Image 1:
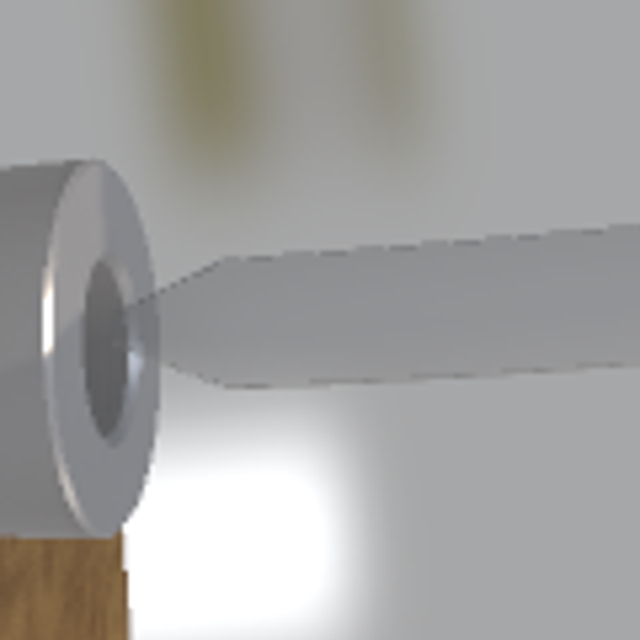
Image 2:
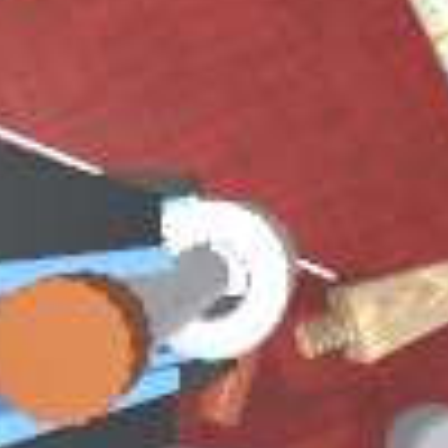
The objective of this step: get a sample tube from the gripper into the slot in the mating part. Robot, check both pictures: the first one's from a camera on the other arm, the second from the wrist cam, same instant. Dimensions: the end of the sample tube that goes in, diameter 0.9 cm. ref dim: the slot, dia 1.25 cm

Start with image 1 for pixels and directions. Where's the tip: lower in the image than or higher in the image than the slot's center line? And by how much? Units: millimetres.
1.3 mm higher

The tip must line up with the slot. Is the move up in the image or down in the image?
Down

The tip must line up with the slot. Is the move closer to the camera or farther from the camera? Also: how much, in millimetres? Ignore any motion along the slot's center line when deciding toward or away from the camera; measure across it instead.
0.1 mm closer

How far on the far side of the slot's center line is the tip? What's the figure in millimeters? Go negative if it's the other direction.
0.1

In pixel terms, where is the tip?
(115, 329)

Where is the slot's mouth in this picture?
(113, 348)

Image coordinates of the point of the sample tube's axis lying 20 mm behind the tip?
(396, 313)

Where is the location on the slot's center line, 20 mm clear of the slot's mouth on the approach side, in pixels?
(394, 333)

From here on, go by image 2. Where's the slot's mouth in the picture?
(209, 280)

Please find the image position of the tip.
(208, 272)

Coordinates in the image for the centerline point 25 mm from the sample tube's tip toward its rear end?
(189, 283)

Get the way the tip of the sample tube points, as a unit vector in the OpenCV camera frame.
[0.12, 0.02, 0.99]

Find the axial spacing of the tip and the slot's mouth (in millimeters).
0.2

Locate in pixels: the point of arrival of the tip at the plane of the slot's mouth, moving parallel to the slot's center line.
(208, 272)

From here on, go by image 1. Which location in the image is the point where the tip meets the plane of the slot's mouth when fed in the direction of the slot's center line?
(113, 329)
